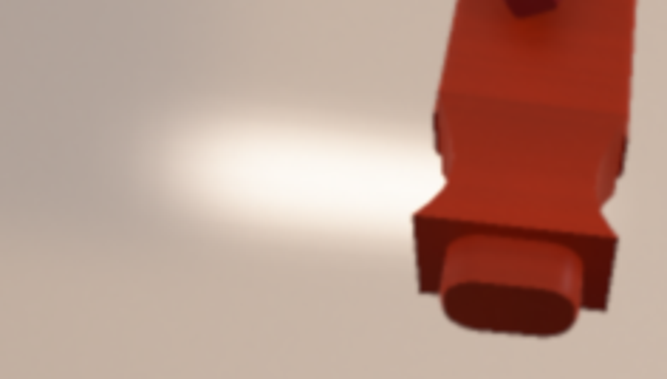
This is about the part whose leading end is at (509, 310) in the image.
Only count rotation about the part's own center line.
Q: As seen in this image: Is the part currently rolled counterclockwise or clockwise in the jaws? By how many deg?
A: clockwise, 27 degrees
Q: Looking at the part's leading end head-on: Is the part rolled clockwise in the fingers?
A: yes
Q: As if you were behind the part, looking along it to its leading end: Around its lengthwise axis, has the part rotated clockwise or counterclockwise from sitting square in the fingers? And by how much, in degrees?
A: counterclockwise, 27 degrees
